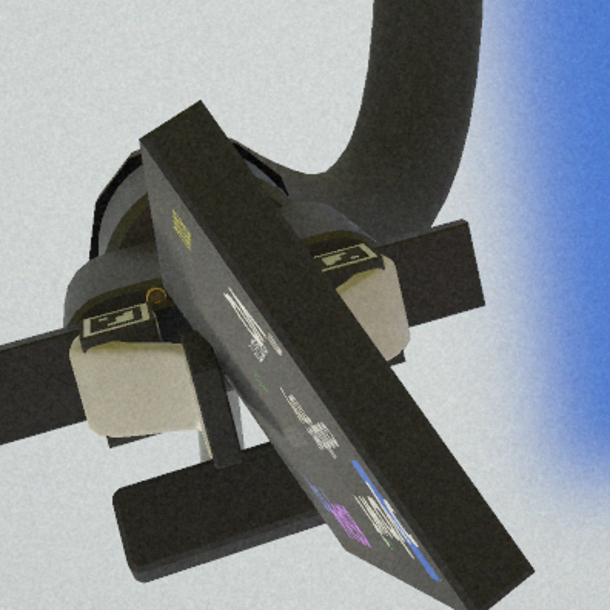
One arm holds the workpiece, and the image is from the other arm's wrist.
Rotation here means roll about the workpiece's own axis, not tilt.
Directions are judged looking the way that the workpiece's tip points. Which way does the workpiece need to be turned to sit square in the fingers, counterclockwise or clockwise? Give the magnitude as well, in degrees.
counterclockwise, 19 degrees

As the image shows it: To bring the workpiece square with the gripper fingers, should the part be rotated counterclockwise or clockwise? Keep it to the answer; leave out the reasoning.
clockwise

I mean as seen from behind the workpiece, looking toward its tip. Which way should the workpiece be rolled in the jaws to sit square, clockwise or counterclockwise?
counterclockwise
